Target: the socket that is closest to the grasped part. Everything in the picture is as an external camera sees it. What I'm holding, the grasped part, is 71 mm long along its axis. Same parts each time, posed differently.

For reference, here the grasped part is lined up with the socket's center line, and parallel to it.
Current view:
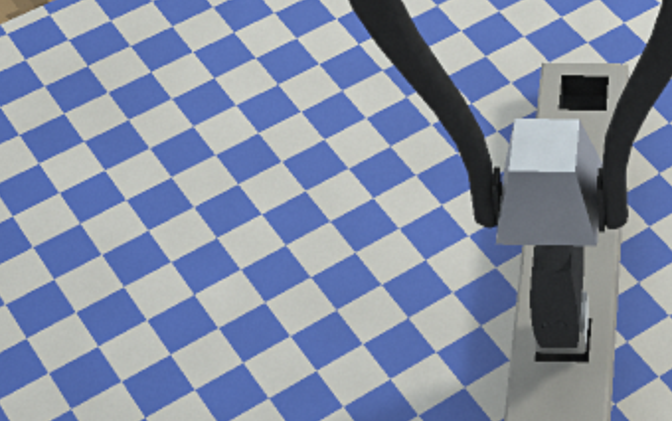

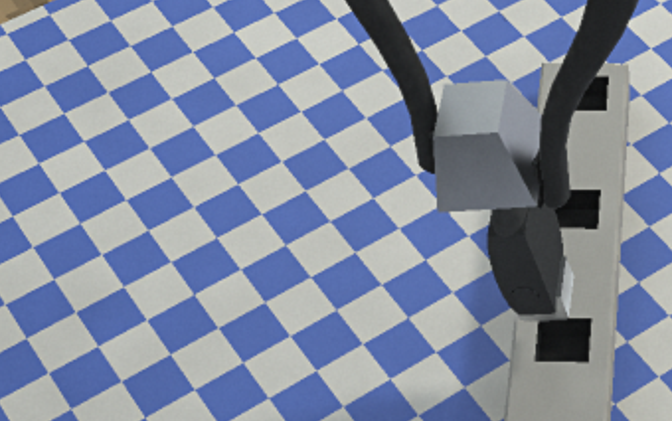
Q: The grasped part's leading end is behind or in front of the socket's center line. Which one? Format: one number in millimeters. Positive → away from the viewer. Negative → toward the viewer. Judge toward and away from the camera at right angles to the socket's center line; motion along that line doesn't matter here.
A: 3
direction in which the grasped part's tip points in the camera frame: [0.17, 0.66, 0.74]

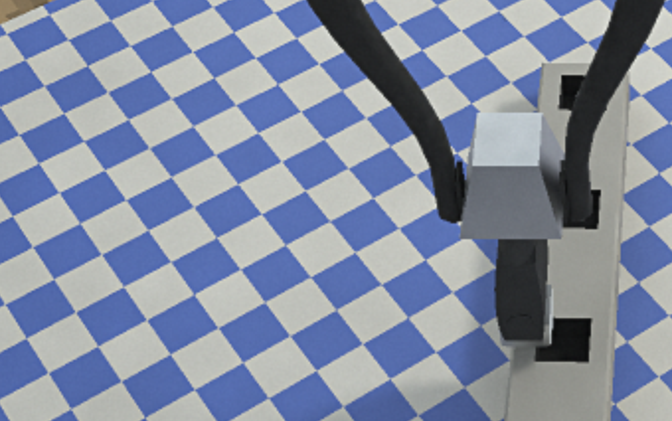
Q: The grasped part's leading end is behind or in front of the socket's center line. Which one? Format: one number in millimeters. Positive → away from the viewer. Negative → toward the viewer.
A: 2
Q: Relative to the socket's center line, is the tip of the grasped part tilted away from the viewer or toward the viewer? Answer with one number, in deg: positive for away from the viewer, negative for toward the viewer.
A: 1
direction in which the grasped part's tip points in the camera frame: [-0.01, 0.66, 0.75]

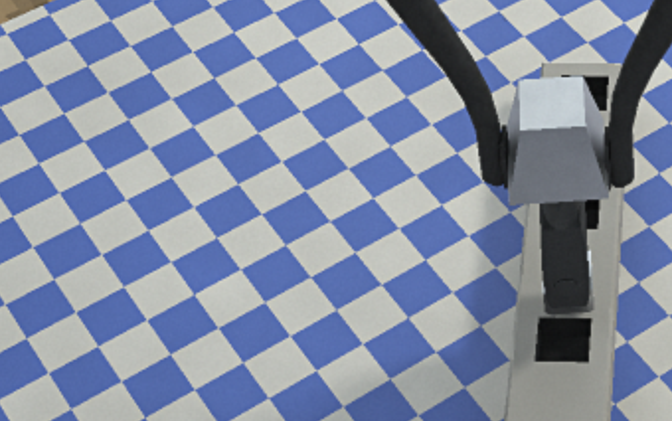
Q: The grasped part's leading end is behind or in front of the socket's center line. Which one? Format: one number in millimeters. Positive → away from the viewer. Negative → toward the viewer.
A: 10
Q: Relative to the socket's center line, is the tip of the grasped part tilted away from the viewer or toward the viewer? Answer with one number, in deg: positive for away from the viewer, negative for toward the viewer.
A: 0
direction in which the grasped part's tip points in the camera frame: [0.00, 0.67, 0.75]
